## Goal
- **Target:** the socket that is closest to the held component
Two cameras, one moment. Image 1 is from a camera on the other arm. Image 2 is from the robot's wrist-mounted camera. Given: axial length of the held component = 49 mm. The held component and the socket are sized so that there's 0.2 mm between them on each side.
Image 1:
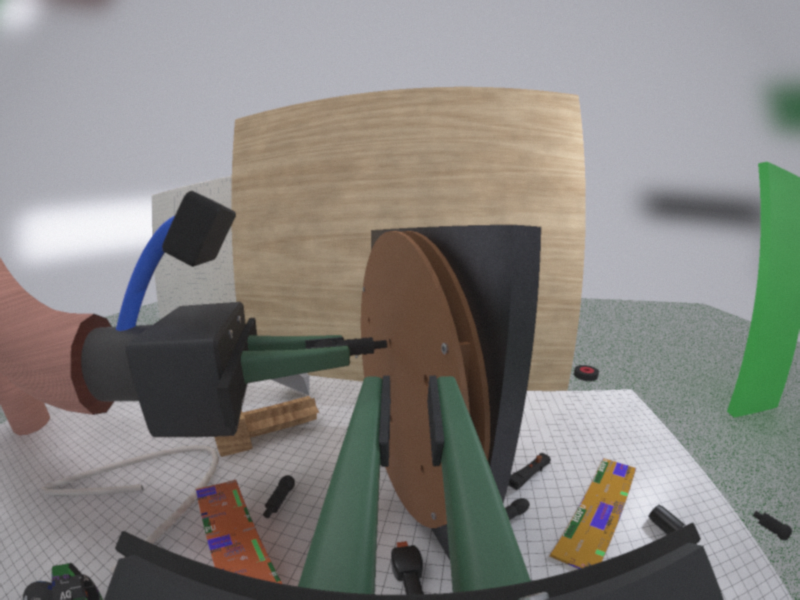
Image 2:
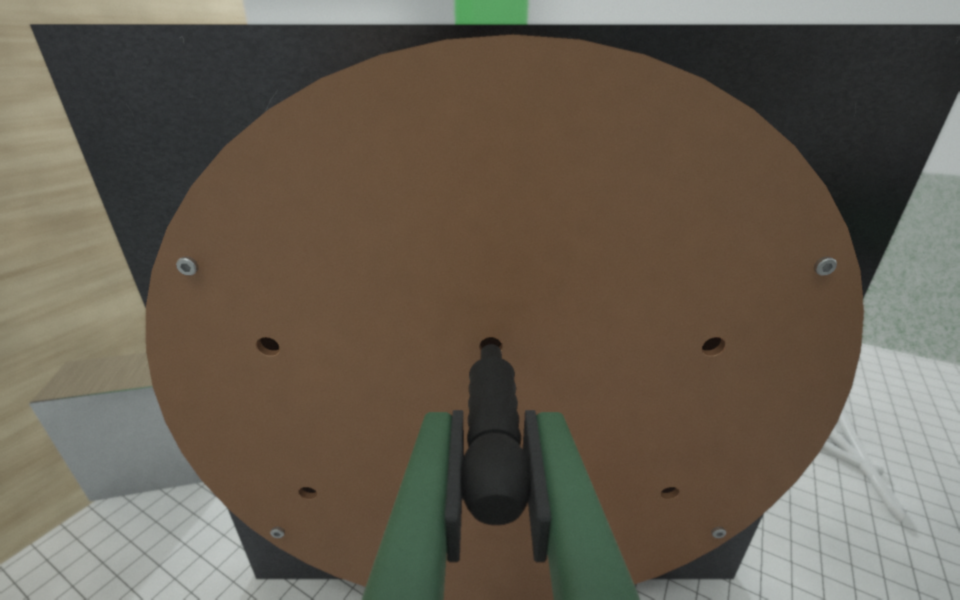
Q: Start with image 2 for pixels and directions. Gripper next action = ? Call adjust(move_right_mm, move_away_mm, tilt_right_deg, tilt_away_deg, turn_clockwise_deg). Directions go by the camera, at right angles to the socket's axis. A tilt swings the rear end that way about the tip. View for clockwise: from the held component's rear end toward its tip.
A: adjust(0.0, 0.0, 0, 0, 0)
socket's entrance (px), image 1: [390, 343]
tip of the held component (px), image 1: [386, 343]
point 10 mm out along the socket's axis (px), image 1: [376, 344]
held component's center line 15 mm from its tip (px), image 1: [365, 346]
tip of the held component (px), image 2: [491, 352]
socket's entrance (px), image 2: [490, 347]
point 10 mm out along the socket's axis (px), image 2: [491, 368]
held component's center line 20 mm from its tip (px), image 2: [492, 402]
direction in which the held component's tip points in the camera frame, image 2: [0.00, -0.49, 0.87]
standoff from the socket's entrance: 2.7 mm
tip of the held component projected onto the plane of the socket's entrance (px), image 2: [490, 347]
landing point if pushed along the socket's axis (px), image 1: [390, 343]
